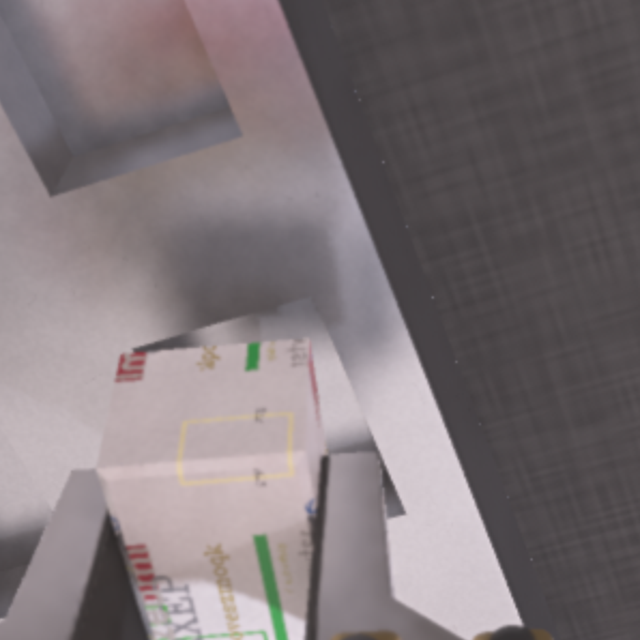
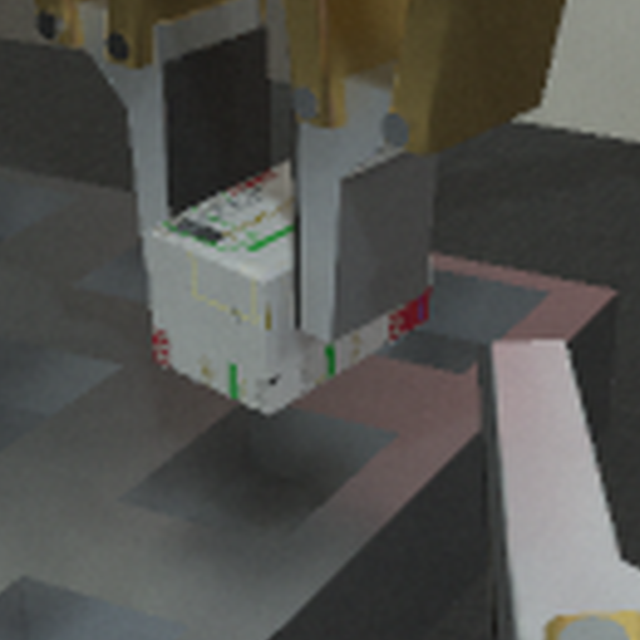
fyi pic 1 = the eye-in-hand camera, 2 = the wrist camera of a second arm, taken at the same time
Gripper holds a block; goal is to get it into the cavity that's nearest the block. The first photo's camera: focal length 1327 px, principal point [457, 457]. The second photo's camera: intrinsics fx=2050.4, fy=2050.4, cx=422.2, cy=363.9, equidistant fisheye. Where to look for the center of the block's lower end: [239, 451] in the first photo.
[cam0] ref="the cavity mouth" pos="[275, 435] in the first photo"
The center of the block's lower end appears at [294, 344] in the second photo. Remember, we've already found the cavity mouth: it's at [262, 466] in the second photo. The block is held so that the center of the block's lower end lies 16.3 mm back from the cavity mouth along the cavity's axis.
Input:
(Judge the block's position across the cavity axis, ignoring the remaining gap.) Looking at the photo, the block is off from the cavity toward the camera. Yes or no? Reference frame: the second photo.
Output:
No
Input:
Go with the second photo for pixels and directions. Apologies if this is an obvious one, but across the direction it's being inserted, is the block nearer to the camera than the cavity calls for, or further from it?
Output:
further
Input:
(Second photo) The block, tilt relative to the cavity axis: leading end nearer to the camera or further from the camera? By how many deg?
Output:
6° further
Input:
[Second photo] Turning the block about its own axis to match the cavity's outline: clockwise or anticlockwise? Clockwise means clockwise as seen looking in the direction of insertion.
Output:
anticlockwise
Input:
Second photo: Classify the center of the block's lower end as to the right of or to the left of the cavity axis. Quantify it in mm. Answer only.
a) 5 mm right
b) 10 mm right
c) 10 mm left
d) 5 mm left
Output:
a
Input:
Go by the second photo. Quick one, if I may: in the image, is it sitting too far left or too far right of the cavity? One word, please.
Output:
right
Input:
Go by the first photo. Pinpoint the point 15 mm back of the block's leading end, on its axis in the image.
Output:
[232, 531]
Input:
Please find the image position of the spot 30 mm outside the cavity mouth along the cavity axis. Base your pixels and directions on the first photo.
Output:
[250, 571]
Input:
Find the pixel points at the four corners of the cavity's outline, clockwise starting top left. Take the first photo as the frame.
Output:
[131, 348], [312, 296], [406, 514], [243, 556]
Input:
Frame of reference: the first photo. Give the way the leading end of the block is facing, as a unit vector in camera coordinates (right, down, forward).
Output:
[-0.06, -0.65, 0.75]
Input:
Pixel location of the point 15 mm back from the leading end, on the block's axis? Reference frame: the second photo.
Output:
[291, 255]
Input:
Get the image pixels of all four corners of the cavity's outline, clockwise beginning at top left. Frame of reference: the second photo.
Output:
[115, 501], [248, 396], [399, 433], [277, 546]
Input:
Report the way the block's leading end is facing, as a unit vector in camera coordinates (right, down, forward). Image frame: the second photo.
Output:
[-0.01, 0.85, 0.52]
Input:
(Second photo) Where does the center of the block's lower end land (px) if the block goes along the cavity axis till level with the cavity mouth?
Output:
[293, 442]
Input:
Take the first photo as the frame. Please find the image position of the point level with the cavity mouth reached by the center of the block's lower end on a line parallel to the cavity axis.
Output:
[254, 383]
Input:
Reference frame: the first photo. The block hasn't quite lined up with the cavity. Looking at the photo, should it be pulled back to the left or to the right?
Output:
It should be pulled back to the right.
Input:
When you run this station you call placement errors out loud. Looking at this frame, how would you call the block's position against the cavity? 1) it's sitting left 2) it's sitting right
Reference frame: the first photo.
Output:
1
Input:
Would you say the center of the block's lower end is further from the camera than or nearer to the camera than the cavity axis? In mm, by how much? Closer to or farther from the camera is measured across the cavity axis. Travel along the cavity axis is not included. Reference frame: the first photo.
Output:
8 mm nearer
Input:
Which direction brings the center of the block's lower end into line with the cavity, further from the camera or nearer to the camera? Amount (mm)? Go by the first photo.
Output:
8 mm further
